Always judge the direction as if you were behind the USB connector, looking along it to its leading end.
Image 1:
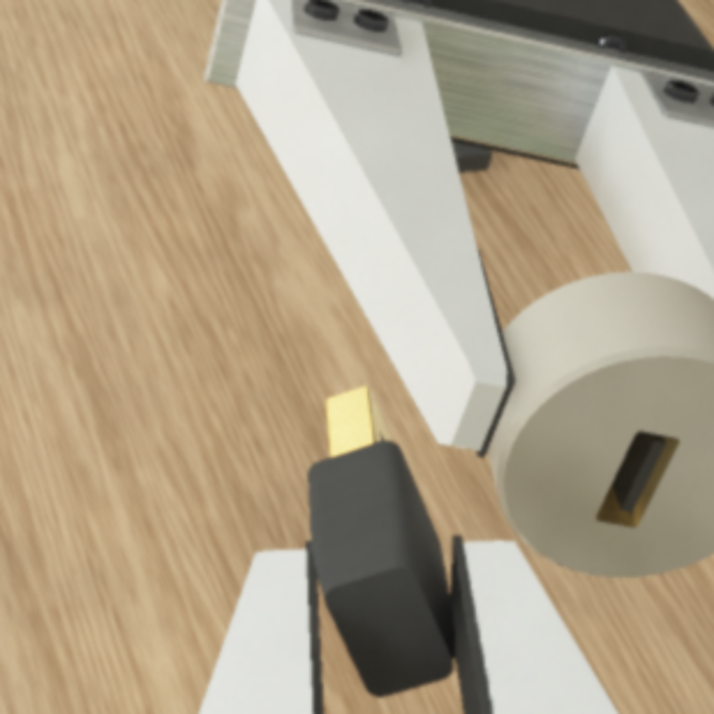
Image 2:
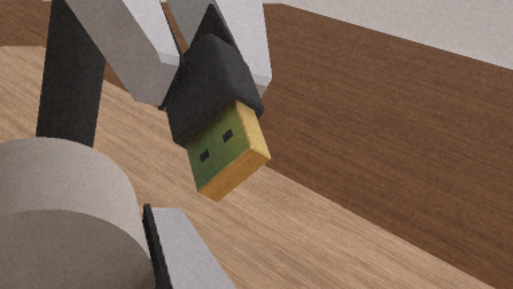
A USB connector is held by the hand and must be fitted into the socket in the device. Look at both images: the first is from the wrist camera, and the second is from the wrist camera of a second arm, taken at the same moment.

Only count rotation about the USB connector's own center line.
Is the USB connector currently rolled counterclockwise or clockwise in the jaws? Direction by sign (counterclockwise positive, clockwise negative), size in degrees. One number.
19
